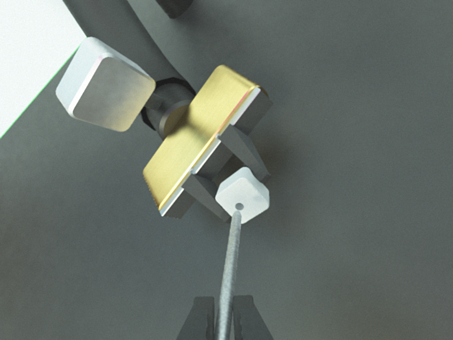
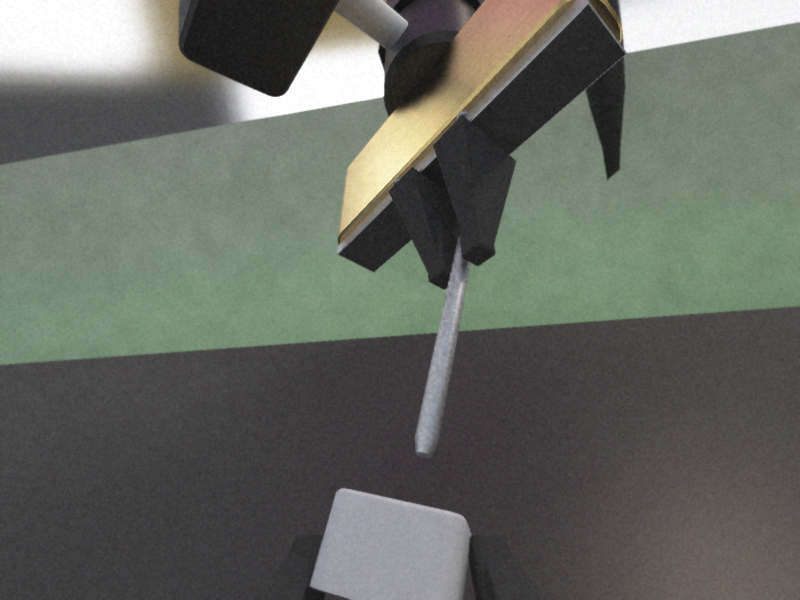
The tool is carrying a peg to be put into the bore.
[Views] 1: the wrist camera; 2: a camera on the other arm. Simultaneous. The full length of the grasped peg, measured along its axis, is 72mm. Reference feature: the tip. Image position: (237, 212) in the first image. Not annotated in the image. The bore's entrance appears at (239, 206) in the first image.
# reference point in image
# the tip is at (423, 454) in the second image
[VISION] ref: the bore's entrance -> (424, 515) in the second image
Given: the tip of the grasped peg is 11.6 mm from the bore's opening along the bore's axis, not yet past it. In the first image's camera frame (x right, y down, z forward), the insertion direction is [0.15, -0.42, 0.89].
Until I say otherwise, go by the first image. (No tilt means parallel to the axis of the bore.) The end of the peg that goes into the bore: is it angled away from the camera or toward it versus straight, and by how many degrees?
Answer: Toward the camera, 2°
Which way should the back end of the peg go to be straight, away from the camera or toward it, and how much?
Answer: Toward the camera, 2 degrees.
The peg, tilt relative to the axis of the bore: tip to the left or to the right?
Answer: Left
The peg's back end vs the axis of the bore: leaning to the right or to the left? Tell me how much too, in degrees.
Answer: Right, 2°
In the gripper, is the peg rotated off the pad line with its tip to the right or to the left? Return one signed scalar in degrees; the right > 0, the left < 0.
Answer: 9
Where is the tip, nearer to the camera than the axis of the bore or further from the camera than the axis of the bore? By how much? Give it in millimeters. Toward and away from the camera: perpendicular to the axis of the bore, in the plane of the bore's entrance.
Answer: Nearer, 3.3 mm
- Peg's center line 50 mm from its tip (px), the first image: (227, 290)
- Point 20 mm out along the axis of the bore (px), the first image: (235, 226)
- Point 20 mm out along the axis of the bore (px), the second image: (440, 423)
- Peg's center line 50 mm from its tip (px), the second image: (457, 284)
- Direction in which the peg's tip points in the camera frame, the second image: [-0.23, 0.78, -0.58]
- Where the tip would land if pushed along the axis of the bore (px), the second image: (413, 511)
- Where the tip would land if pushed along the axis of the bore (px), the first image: (239, 202)
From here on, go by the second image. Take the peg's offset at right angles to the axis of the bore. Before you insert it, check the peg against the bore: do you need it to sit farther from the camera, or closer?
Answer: Farther
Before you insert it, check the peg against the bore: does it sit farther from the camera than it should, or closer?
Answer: Closer
